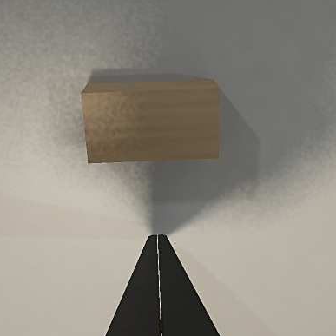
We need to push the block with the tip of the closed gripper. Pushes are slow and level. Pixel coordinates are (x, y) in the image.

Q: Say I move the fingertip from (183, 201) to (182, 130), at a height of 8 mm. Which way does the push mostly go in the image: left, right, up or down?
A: up

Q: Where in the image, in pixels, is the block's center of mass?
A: (151, 120)

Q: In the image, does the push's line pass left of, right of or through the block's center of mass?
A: Right of it

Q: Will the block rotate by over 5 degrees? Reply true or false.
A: true
